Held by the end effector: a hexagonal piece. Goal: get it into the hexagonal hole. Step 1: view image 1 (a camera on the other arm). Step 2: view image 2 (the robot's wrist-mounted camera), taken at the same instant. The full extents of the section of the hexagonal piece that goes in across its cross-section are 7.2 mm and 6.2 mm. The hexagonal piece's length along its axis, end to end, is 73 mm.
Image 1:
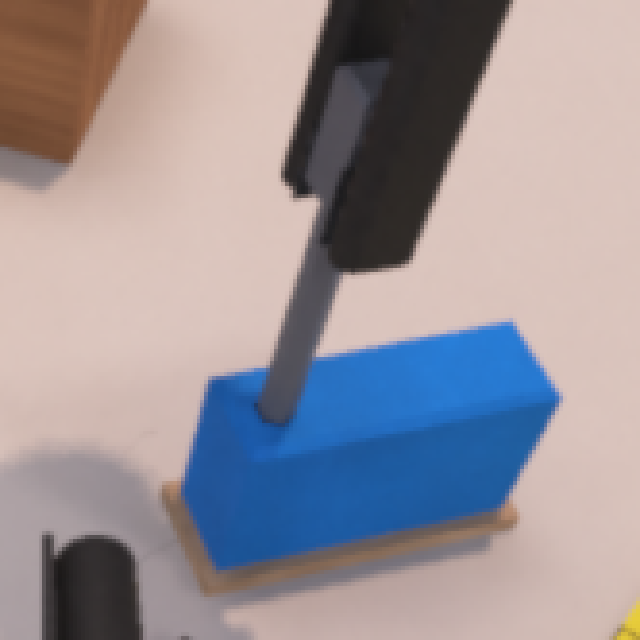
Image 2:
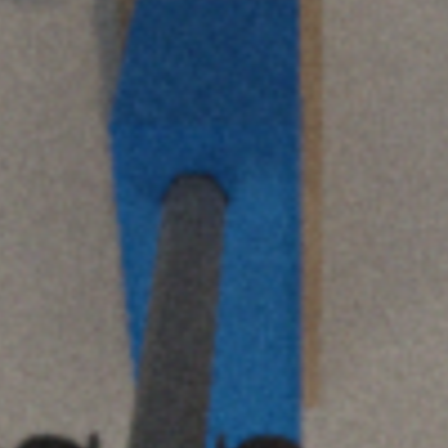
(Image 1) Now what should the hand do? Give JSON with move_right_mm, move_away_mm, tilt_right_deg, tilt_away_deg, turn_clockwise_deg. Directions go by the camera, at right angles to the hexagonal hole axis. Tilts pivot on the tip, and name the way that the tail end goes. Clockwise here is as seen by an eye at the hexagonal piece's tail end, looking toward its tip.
{"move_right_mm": -0.1, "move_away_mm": 0.0, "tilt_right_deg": 0, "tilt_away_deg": 0, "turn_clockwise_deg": 0}
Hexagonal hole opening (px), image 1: [275, 410]
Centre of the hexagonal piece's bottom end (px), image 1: [276, 409]
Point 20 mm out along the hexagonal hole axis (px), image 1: [298, 335]
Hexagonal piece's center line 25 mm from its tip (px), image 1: [307, 314]
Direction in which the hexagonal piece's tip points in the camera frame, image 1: [-0.07, 0.57, 0.82]
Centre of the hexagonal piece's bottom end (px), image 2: [195, 202]
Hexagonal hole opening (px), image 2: [195, 200]
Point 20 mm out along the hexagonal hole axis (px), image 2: [183, 301]
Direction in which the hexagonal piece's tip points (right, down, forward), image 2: [0.00, -0.65, 0.76]
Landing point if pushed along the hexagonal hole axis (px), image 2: [195, 201]
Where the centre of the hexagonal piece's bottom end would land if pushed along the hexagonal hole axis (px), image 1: [275, 410]
